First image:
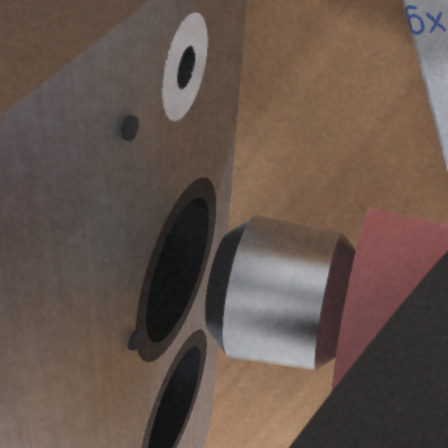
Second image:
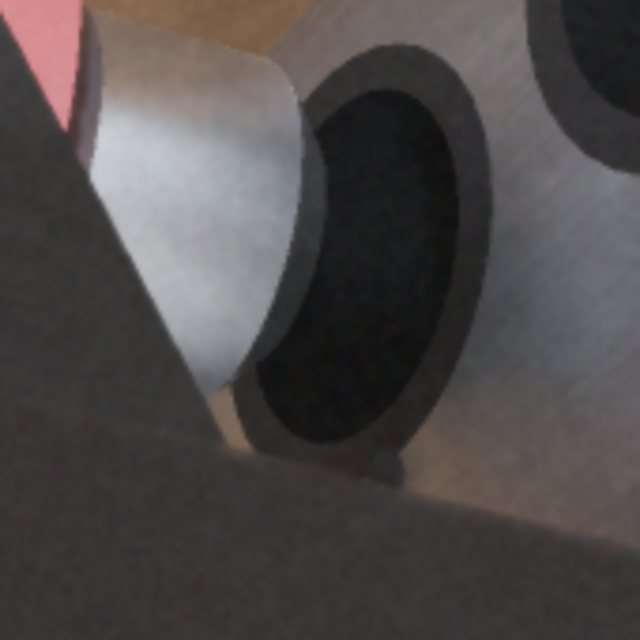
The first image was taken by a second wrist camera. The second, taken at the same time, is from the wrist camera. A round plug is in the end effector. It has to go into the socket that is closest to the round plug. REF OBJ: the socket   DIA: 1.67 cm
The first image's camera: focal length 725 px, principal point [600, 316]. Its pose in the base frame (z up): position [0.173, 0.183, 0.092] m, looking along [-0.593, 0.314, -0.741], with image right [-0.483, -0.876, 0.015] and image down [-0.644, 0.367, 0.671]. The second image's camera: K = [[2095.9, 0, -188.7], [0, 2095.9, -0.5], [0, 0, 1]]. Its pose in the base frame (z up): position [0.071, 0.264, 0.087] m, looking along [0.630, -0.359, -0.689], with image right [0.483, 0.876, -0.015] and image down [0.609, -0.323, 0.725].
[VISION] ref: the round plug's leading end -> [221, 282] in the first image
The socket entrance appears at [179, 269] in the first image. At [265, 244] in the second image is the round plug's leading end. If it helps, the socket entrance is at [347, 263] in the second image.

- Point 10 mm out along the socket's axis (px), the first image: [274, 295]
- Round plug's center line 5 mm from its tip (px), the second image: [164, 216]
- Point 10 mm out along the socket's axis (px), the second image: [156, 210]
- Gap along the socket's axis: 4.4 mm
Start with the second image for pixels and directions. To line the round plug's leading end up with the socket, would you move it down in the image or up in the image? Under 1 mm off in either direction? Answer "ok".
ok
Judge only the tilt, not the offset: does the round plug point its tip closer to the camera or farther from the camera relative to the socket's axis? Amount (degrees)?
6° closer
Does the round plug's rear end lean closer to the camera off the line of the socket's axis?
No
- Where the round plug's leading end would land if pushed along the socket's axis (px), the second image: [348, 267]
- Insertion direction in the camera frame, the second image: [0.92, 0.27, 0.27]
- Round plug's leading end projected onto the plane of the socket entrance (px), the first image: [178, 270]
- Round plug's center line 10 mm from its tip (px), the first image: [315, 298]
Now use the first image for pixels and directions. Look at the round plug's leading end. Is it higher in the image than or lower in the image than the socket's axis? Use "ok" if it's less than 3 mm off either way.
ok
